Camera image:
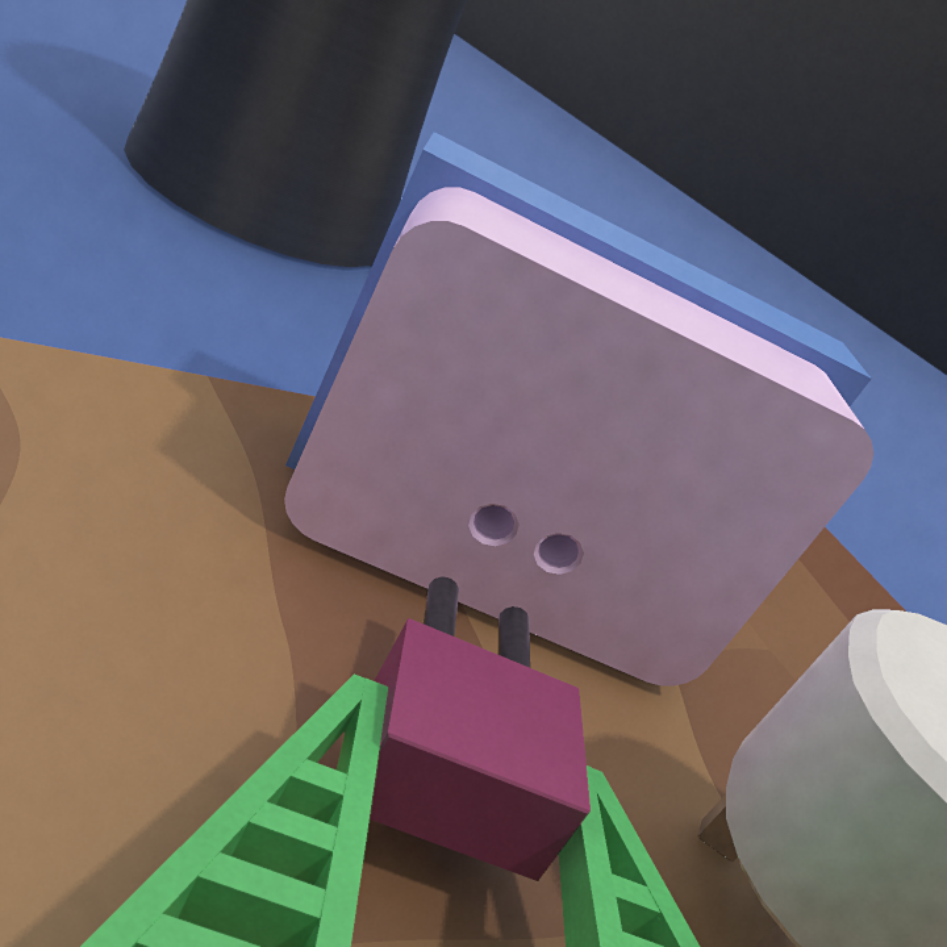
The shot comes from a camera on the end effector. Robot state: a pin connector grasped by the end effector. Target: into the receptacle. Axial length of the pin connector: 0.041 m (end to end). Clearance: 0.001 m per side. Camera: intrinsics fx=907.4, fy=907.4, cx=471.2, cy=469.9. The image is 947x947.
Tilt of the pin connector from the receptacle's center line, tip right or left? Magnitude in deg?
left, 1.1°
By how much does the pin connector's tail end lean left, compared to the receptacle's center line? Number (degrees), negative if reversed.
-1.1
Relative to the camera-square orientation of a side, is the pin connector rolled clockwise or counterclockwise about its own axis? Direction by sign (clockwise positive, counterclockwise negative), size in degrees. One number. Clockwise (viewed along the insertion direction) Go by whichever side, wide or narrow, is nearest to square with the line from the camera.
+22.7
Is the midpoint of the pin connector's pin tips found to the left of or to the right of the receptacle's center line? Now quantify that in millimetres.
left, 6.9 mm
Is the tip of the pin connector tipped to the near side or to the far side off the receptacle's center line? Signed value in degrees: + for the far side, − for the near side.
+2.9
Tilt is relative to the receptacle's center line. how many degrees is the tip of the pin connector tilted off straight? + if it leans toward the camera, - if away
-2.9°
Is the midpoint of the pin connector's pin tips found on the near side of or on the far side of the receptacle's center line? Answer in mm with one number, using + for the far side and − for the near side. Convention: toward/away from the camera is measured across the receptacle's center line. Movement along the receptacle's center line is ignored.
+3.7
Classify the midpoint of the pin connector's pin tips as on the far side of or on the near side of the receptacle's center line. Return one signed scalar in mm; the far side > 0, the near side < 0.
+3.7
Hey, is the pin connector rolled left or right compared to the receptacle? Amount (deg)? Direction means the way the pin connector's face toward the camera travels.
left, 0.5°
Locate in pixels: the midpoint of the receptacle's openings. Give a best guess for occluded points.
[526, 539]
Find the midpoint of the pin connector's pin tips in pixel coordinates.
[478, 604]
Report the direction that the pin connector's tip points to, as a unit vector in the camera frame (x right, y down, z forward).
[0.04, -0.44, 0.90]
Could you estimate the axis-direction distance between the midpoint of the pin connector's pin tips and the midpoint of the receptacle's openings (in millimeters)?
13.3 mm
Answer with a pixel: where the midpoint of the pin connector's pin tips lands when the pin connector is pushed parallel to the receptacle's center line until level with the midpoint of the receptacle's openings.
[483, 555]
